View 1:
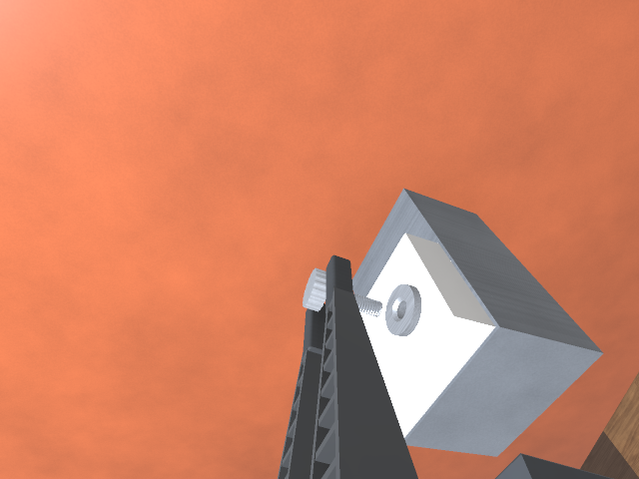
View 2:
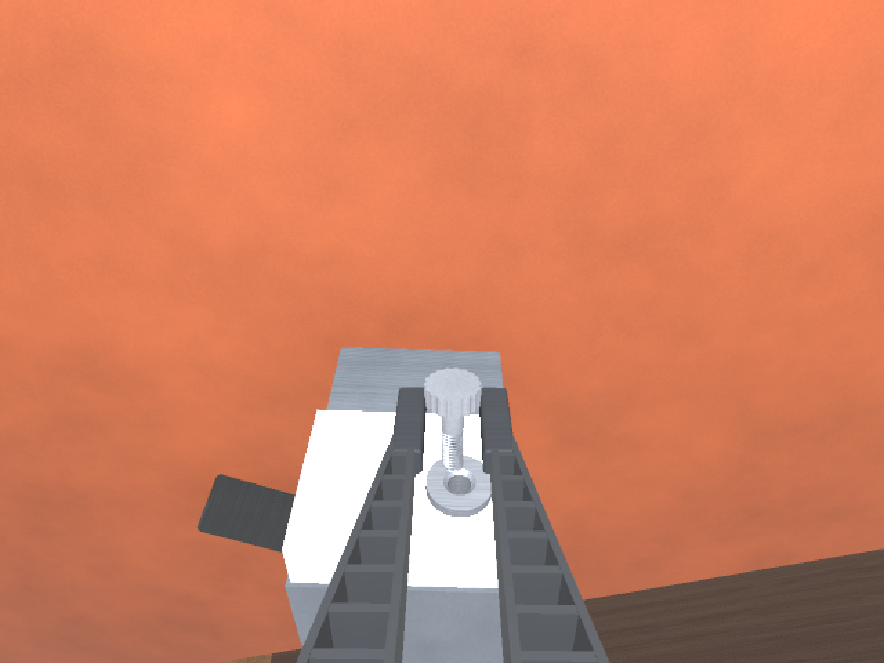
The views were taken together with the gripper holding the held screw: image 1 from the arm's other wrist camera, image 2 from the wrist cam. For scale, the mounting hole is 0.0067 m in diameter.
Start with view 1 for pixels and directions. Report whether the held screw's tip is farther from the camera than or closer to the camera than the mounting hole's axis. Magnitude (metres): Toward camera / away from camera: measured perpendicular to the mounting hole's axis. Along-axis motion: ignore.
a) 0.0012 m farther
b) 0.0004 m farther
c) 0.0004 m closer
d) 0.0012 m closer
a
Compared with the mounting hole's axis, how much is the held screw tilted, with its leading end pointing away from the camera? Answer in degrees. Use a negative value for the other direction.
-9
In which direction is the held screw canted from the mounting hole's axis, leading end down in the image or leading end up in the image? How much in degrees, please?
down, 4°
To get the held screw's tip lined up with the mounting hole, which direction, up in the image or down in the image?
up
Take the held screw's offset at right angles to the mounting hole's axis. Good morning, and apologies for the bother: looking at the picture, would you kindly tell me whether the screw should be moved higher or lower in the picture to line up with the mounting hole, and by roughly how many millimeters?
Higher, by 1.9 mm
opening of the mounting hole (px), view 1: [399, 309]
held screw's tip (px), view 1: [379, 309]
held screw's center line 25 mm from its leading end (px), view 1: [314, 288]
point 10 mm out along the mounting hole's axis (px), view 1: [375, 303]
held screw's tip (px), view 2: [452, 465]
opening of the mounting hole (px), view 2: [459, 481]
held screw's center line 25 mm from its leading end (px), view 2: [452, 389]
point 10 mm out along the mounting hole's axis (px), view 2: [461, 458]
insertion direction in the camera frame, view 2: [-0.03, 0.78, 0.63]
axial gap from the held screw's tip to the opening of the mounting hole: 0.0073 m
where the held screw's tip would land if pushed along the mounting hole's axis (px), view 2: [451, 481]
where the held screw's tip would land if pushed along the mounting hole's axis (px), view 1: [396, 313]
